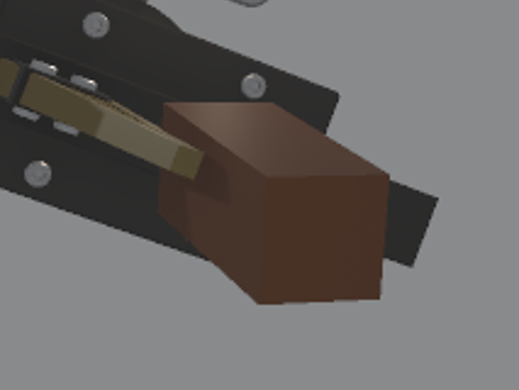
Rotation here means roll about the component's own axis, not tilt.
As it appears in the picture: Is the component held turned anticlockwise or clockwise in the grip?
Anticlockwise
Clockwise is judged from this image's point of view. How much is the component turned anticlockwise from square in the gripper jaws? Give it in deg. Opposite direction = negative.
20
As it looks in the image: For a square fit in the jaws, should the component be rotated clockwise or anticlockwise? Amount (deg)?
Clockwise, 20°
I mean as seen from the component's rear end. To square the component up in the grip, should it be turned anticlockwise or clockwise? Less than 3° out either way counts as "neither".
Anticlockwise
